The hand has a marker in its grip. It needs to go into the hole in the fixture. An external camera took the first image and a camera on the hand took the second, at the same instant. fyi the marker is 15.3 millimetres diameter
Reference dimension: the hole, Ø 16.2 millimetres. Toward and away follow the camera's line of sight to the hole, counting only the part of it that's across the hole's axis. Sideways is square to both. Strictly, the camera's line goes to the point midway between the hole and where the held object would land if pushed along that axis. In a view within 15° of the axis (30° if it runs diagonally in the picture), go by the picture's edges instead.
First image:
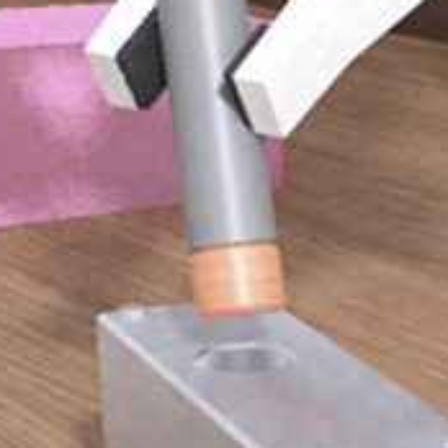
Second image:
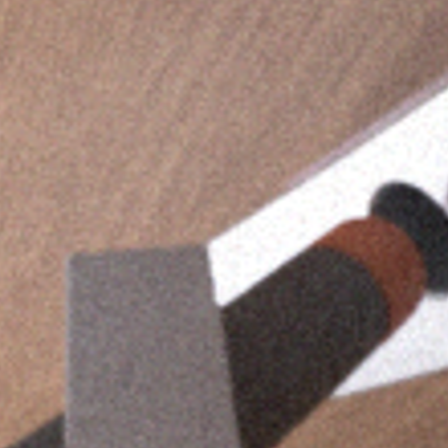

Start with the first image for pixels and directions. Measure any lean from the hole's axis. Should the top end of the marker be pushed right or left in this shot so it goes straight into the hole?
Right.

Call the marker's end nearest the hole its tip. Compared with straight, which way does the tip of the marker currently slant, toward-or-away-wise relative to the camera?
Toward the camera

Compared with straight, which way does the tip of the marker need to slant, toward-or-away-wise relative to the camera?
Away from the camera
